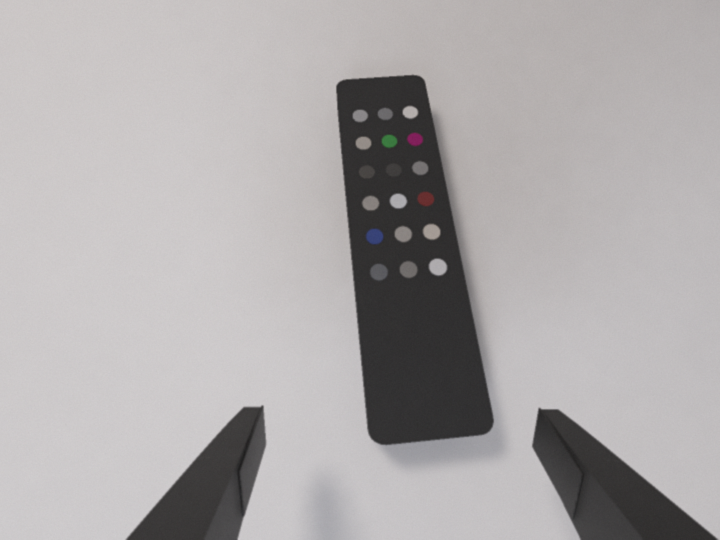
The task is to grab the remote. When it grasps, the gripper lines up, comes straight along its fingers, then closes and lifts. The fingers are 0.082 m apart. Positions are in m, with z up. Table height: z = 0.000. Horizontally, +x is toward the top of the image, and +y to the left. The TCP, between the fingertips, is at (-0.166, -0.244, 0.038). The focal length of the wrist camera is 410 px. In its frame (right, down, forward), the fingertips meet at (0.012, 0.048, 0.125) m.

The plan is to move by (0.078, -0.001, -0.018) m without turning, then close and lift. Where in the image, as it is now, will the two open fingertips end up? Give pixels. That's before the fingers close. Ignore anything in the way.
(291, 225) and (488, 227)

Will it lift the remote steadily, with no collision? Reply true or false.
true

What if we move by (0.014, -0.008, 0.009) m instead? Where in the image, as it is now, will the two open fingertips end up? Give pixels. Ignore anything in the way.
(291, 373) and (567, 375)

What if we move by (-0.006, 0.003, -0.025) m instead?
(270, 444) and (501, 446)
